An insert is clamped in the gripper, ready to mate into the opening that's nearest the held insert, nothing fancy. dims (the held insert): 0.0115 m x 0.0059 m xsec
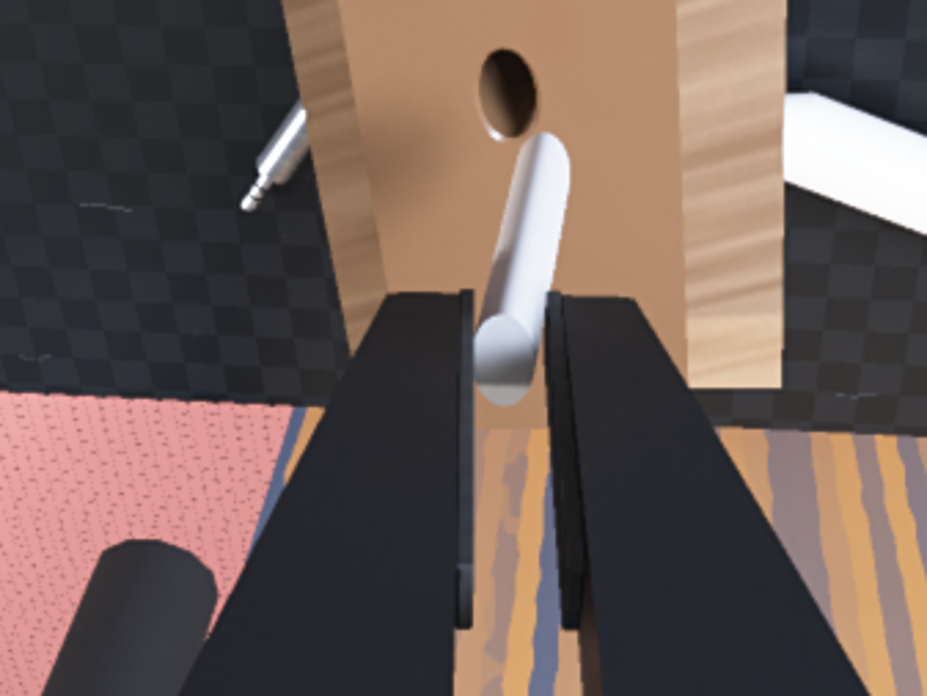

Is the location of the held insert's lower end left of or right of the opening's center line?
right

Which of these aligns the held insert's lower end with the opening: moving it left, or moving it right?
left

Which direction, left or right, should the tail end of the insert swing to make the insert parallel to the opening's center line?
right

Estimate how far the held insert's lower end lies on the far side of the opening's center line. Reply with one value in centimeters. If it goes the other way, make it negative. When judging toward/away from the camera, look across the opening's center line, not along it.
-0.12

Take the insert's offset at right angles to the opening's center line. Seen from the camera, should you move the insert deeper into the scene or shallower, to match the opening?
Deeper

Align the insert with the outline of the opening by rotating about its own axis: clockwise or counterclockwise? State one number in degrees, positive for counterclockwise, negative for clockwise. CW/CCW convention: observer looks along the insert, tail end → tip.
+7.4

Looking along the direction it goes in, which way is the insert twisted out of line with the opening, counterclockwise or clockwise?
It's twisted 7.4° clockwise out of line.

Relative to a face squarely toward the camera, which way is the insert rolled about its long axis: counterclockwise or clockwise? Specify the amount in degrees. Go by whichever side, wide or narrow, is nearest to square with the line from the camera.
6.7 deg counterclockwise

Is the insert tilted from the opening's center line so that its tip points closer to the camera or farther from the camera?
closer
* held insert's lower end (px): [542, 175]
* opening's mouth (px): [507, 96]
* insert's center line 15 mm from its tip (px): [522, 269]
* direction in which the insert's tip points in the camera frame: [0.16, -0.53, 0.83]
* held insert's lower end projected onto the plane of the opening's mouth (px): [551, 94]
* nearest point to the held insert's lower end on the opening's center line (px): [493, 177]
